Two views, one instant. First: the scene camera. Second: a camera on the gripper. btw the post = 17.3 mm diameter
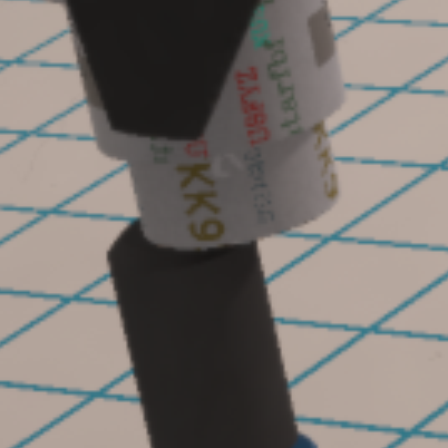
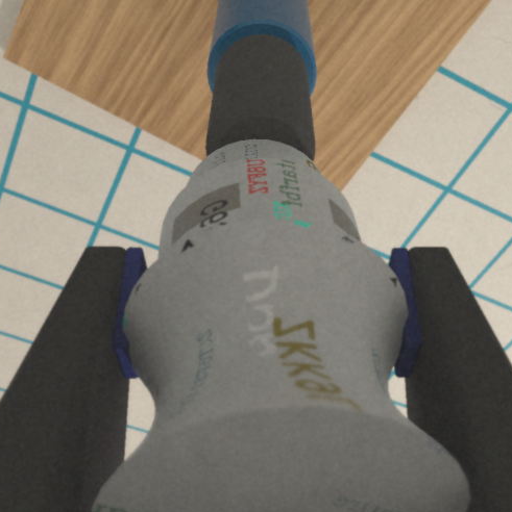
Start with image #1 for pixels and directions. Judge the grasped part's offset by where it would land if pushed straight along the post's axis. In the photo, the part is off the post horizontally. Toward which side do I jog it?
The left side
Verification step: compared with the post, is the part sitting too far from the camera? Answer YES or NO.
NO
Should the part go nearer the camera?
No
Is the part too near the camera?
Yes
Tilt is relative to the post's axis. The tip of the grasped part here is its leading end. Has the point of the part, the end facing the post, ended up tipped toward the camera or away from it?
Toward the camera
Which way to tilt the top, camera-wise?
Toward the camera.
